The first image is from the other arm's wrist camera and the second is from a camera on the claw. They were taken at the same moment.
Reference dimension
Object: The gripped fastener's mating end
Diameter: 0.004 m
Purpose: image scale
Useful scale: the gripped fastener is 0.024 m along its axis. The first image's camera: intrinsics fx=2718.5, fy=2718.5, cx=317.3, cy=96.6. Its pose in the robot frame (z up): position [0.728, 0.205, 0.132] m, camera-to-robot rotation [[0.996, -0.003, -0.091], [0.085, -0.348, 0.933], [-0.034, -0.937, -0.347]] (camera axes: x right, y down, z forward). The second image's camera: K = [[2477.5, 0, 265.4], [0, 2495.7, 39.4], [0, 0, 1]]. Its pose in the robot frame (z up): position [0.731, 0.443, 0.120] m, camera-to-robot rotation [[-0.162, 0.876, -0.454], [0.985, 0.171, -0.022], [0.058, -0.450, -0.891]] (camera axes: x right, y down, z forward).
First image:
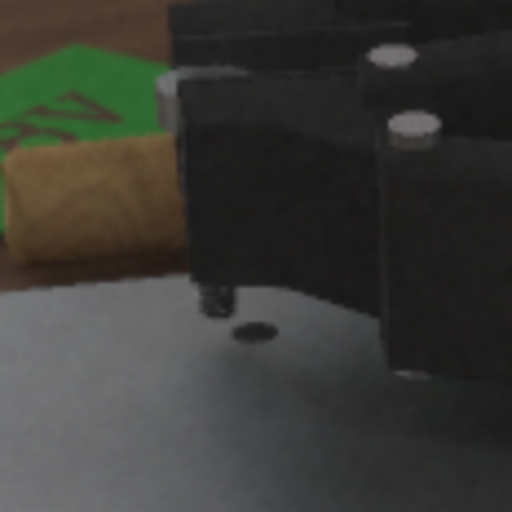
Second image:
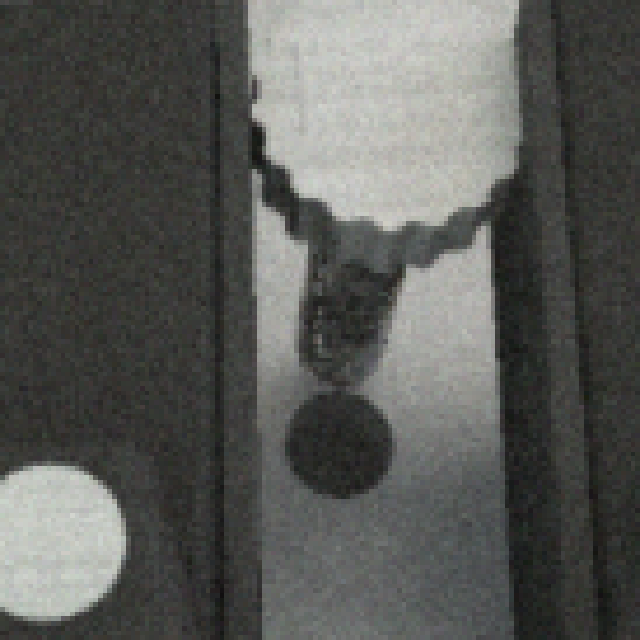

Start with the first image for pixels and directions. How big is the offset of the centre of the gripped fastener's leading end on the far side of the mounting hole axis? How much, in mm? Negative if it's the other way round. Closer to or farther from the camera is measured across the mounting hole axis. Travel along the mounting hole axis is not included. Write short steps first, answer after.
The first image: tip at [217, 313], mounting hole at [254, 332]
The second image: tip at [338, 344], mounting hole at [339, 444]
Let g be the gap along the axis, d the offset away from the first image's camera, and s the offset to the right in the first image
s ≈ -3.6 mm
In the first image it looks 2.1 mm out along the axis: 0.9 g + 0.43 d = 2.1
In the second image it looks -1.2 mm across the axis (right is positive): 0.97 d + 0.24 s = -1.2
Solving: g = 2.5 mm, d = -0.3 mm
Answer: -0.3
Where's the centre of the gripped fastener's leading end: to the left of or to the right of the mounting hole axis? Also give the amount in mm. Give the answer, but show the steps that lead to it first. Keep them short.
Tip at [217, 313], mounting hole at [254, 332]
Gap along the axis ≈ 2.5 mm
Pushed straight in, it lands at [218, 336]
Its miss has a component of 36.3 px to the left
Scale that way ≈ 10.18 px/mm
Offset = 36.3 / 10.18 = 3.6 mm
Answer: 3.6 mm left
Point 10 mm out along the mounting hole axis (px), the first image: [250, 239]
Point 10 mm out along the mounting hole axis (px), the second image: [361, 365]
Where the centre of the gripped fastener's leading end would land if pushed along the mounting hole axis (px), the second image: [333, 364]
